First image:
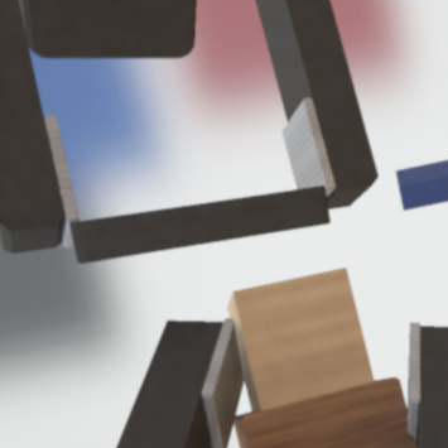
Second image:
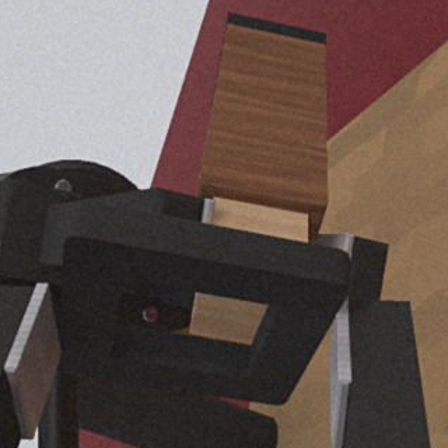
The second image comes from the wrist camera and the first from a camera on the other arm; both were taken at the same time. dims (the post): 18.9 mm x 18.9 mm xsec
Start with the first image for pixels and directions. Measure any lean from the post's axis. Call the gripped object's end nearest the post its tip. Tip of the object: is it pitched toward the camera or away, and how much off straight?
Away, 13.0°

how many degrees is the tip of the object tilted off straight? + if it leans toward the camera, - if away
-13.0°

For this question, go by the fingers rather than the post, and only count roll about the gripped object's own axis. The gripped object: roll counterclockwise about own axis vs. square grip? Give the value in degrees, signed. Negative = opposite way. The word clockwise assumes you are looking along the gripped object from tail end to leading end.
-12.7

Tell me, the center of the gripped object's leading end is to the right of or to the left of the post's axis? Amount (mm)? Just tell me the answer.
Left, 11 mm

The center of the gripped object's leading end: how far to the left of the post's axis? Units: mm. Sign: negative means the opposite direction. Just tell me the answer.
11

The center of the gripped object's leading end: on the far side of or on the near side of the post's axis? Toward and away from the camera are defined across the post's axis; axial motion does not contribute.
Far side

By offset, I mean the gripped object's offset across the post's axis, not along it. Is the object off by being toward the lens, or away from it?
Away from the lens, 12 mm.

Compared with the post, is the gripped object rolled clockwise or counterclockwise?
Clockwise
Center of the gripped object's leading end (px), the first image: (206, 241)
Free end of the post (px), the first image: (283, 287)
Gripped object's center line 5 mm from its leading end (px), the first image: (201, 214)
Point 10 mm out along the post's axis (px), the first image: (270, 232)
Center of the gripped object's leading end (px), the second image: (195, 298)
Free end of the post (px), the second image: (246, 307)
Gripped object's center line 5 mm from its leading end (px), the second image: (191, 324)
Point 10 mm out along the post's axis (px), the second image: (243, 346)
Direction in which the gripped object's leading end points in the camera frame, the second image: [0.04, -0.81, 0.58]
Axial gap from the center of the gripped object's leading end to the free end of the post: 13 mm
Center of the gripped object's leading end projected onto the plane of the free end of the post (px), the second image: (203, 246)
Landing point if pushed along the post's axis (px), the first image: (222, 310)
